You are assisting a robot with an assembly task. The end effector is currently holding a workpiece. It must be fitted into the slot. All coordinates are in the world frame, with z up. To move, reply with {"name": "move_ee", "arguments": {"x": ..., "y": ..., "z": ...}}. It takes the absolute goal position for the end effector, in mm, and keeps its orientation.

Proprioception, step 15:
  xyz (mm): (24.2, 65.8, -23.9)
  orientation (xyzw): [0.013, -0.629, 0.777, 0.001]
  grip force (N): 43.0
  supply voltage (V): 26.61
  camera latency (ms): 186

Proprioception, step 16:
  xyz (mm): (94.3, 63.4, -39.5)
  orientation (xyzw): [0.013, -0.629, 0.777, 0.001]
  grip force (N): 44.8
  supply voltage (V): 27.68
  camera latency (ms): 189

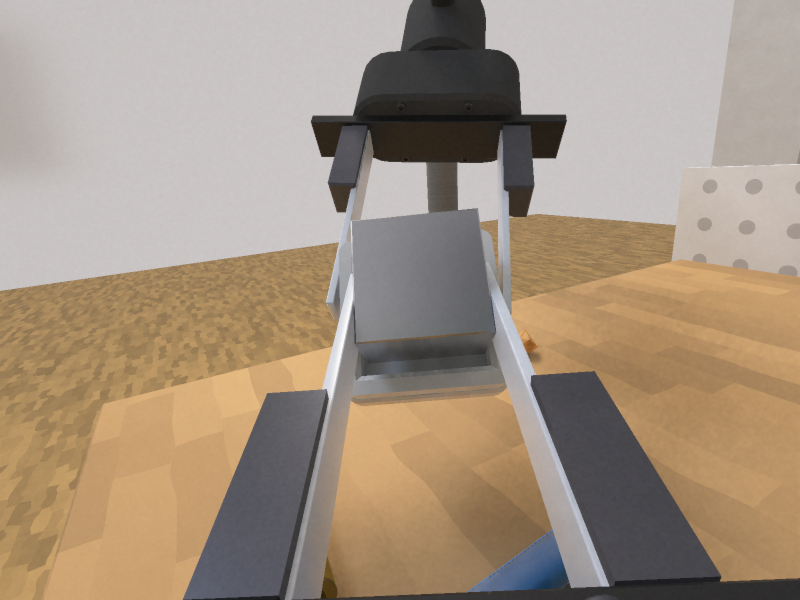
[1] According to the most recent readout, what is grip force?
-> 44.8 N
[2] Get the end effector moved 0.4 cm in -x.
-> {"name": "move_ee", "arguments": {"x": 90.3, "y": 63.4, "z": -39.5}}
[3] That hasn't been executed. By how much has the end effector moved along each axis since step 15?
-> (70.1, -2.4, -15.6)
